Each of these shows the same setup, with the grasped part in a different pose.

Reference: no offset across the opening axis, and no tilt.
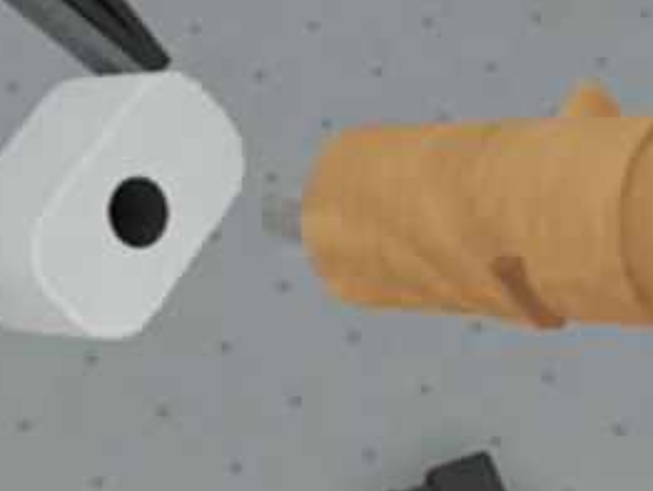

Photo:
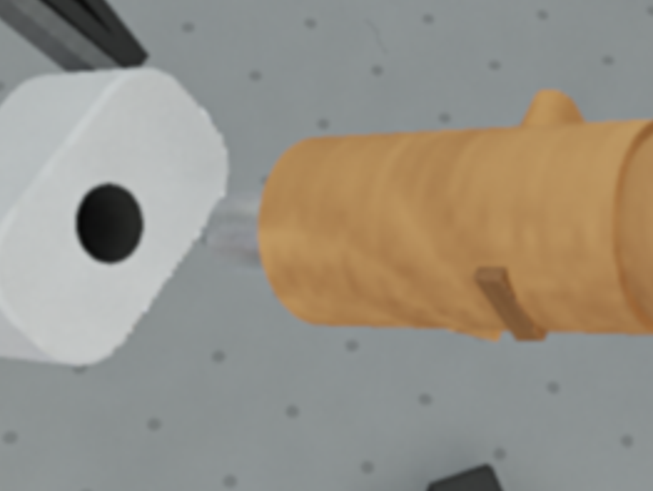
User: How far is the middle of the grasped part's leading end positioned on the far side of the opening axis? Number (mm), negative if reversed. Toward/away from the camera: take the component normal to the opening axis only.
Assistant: 4.7
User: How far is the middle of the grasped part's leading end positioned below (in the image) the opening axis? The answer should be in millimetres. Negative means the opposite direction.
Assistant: 0.5
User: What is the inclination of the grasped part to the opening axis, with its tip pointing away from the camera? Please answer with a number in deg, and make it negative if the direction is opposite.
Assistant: -6

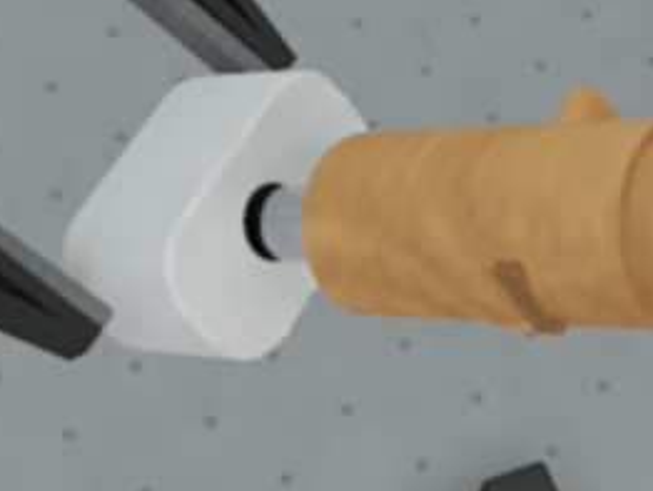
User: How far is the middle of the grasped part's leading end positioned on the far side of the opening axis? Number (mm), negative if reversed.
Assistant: 0.0
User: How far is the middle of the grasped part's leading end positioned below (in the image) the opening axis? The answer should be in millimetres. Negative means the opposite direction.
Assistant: 0.2
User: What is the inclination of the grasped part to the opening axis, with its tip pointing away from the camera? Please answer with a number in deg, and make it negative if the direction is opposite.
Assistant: 0

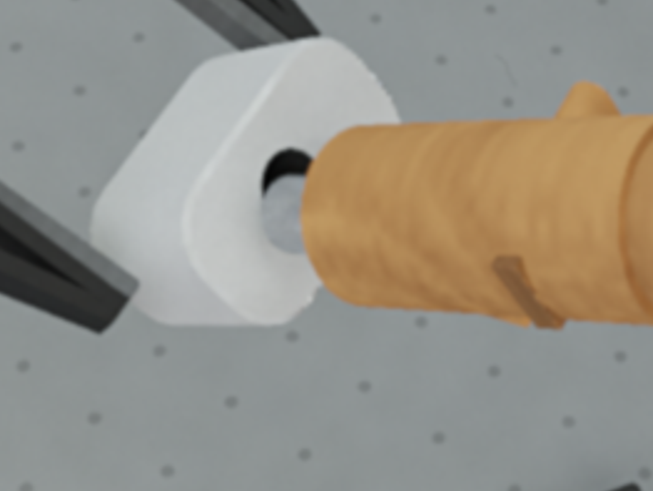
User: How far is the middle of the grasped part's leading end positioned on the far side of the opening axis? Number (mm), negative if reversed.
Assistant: -2.0
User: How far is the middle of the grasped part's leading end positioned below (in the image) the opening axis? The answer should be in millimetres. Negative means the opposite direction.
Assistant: 2.5
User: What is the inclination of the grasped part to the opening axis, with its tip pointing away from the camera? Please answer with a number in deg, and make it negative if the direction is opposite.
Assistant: -4

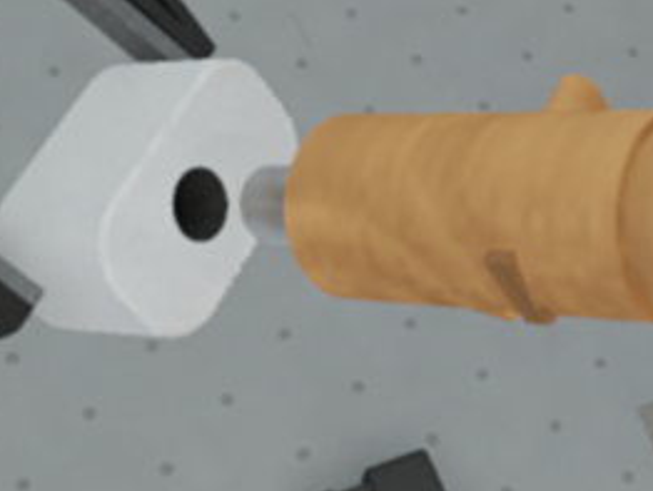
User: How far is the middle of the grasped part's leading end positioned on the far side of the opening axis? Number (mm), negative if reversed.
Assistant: -3.6
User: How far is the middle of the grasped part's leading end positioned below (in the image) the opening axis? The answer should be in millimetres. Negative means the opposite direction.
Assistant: -0.2
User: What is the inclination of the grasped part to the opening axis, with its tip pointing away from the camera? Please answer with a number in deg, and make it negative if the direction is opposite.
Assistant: 3

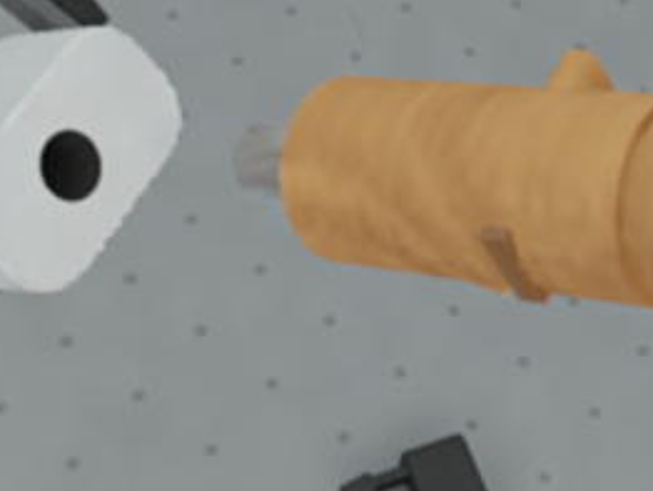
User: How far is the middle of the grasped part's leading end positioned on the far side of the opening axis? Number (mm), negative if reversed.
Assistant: 0.0
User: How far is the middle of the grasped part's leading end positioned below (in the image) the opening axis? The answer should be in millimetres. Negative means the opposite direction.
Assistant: -0.2
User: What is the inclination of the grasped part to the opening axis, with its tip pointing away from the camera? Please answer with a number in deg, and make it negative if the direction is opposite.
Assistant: -3
